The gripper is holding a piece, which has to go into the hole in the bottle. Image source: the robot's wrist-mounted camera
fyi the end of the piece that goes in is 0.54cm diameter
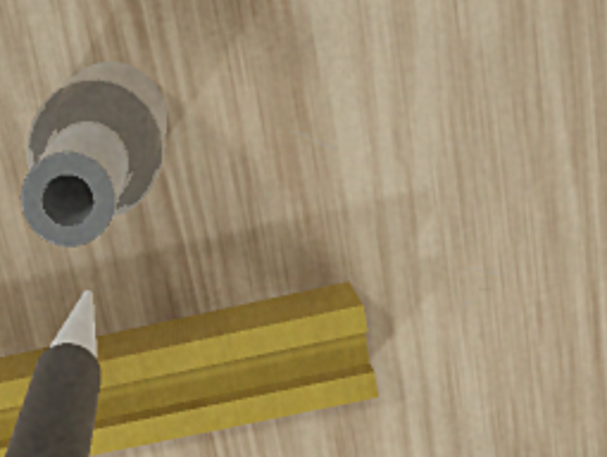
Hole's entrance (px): [67, 200]
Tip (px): [88, 294]
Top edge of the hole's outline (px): [67, 174]
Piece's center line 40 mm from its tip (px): [58, 412]
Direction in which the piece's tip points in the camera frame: [0.04, -0.37, 0.93]

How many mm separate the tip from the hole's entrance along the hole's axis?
Can't tell exactly from nearly end-on: about 3 to 18 mm. A side view would help.
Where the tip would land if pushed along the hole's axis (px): [95, 271]
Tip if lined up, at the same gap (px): [58, 218]
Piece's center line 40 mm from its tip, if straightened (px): [52, 413]

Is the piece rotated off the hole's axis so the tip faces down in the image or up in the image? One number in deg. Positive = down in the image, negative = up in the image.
0

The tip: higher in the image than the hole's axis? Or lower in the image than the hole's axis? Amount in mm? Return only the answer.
Lower, 8.9 mm

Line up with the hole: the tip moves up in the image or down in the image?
Up

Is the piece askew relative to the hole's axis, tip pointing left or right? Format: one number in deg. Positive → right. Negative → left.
-1
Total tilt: 1°
